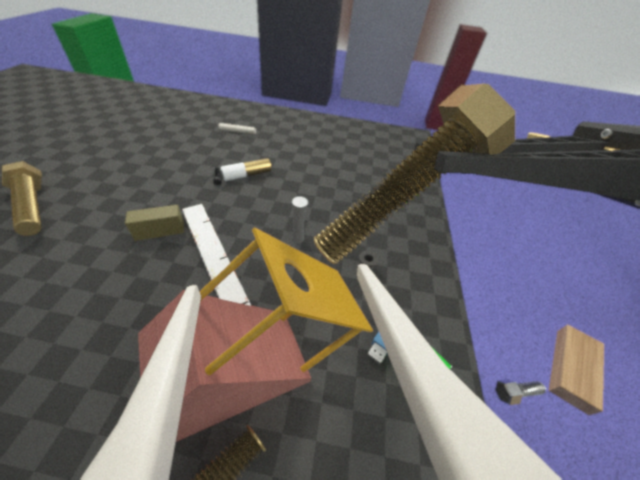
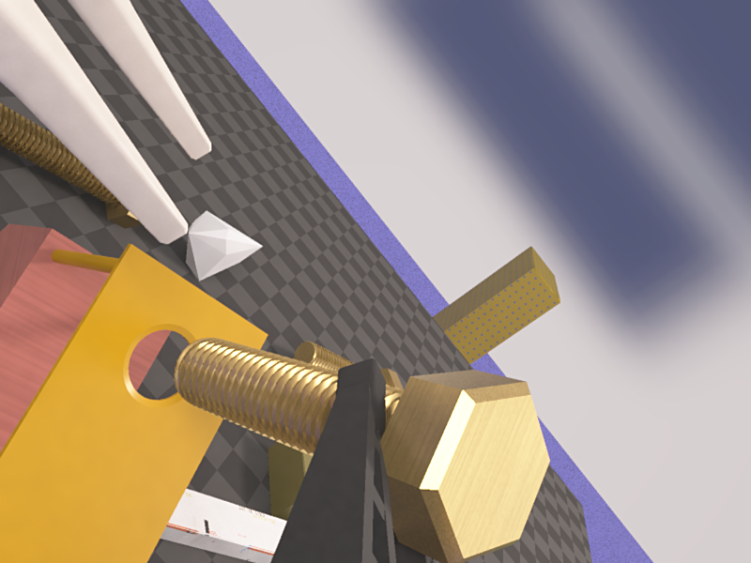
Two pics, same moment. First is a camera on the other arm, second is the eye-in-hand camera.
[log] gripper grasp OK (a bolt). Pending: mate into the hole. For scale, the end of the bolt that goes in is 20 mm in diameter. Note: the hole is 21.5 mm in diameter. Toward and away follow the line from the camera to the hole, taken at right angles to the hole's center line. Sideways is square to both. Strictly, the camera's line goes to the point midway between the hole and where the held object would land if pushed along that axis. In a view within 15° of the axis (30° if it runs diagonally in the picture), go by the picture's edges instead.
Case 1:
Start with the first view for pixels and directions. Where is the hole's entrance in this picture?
[298, 275]
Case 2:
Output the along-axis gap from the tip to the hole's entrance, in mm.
22.0 mm
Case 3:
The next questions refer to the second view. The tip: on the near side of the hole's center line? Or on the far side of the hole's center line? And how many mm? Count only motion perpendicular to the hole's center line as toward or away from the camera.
far side, 0.2 mm
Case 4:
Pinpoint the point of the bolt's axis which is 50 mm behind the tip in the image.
[314, 409]
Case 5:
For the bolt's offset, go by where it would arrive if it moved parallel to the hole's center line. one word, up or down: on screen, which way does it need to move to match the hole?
down
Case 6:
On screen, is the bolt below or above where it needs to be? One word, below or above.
above
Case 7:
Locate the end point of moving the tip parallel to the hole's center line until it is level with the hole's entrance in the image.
[167, 358]
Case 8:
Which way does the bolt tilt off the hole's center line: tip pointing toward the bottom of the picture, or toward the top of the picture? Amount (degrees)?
0 degrees
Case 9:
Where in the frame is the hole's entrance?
[164, 365]
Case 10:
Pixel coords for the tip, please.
[204, 371]
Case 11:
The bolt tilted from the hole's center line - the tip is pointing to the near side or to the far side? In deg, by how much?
0 degrees
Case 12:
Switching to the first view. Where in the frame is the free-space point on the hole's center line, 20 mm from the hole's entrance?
[324, 254]
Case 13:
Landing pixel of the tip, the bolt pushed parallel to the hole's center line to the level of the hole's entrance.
[296, 274]
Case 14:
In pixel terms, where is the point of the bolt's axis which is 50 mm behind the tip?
[397, 189]
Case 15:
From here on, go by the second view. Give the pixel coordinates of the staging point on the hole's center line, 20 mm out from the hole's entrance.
[197, 378]
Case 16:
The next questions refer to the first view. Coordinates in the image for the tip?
[325, 250]
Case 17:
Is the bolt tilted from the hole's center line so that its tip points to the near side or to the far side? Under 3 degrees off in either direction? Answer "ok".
ok
